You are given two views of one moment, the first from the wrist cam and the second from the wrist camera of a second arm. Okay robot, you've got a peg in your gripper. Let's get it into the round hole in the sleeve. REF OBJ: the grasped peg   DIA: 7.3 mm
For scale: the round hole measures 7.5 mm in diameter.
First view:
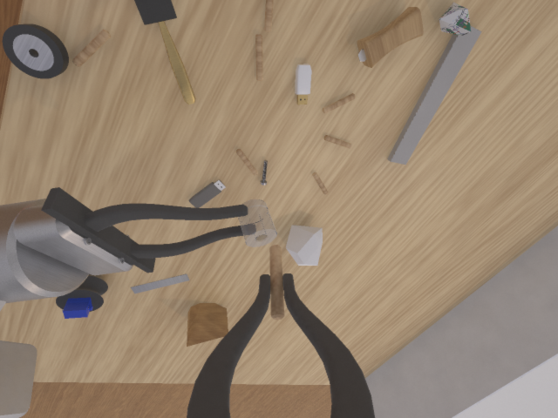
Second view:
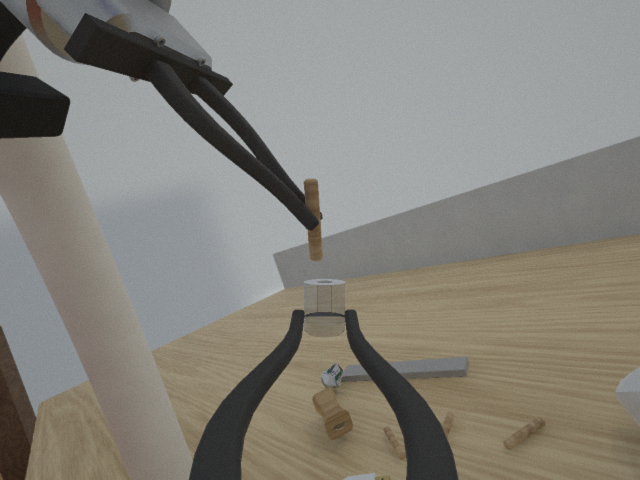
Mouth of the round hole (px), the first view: [261, 238]
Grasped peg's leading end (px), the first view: [275, 246]
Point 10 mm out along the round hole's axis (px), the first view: [266, 251]
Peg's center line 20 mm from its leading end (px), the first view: [276, 277]
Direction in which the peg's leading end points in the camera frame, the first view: [-0.05, -0.81, 0.58]
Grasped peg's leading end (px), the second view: [316, 259]
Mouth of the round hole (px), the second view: [324, 281]
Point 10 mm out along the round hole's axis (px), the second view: [324, 262]
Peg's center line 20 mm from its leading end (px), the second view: [313, 223]
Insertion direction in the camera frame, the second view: [0.00, 1.00, 0.01]
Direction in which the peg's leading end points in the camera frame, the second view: [0.06, 0.96, 0.29]
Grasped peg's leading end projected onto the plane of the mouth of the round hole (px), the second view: [316, 279]
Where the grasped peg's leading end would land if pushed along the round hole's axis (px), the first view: [270, 231]

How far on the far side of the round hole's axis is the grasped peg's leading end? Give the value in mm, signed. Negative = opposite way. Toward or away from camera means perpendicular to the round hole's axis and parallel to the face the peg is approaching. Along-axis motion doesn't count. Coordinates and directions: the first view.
-5

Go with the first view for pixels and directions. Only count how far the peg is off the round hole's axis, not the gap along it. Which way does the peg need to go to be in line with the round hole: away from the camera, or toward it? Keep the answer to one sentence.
It needs to go away from the camera.

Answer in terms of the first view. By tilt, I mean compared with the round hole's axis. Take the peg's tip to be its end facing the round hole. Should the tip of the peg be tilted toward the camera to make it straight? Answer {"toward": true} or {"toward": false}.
{"toward": true}

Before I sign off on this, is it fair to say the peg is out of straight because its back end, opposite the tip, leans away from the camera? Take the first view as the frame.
No
